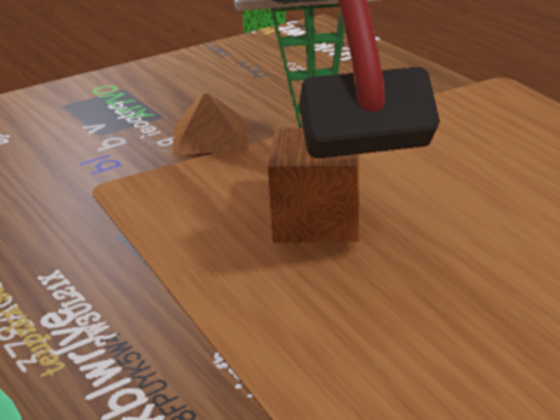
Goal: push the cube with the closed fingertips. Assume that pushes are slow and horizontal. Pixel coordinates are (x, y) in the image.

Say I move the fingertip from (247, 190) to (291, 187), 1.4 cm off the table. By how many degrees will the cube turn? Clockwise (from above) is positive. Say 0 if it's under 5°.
20
